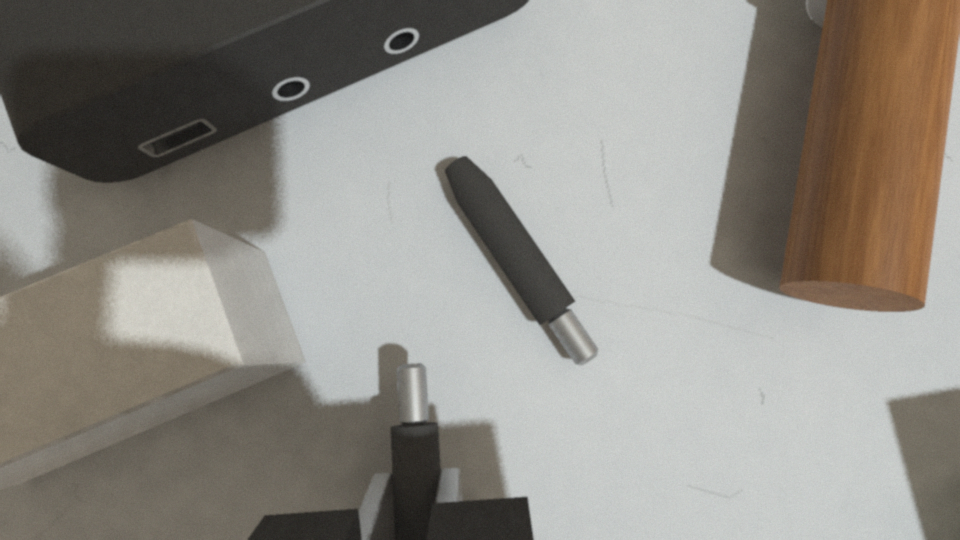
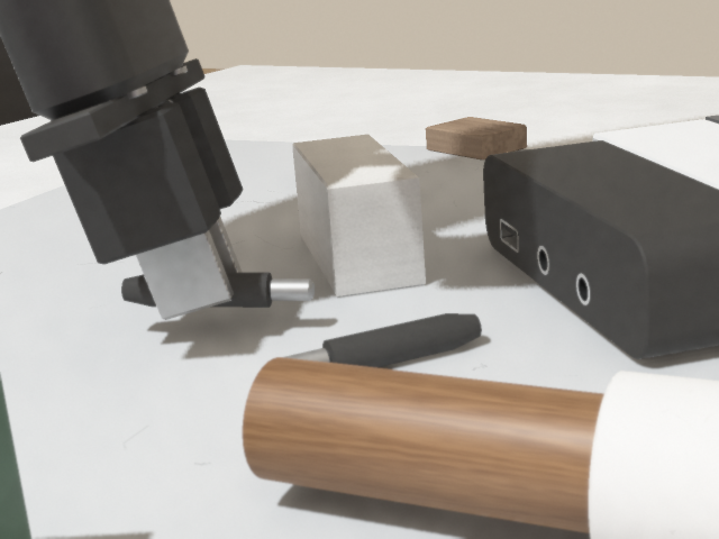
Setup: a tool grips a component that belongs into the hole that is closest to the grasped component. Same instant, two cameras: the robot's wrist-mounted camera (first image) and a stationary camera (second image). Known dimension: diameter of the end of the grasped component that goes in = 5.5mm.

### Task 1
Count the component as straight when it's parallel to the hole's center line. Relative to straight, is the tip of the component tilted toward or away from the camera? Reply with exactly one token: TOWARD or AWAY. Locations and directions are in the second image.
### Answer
TOWARD

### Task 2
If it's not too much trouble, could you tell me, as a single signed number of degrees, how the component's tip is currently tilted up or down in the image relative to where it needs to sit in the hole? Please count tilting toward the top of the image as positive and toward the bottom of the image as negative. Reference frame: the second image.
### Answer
-9°

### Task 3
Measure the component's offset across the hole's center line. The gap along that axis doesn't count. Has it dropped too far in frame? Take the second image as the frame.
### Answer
No

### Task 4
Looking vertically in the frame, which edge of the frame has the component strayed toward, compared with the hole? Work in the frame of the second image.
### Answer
The top edge

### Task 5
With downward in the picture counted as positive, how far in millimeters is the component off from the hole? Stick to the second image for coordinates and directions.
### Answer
-1 mm
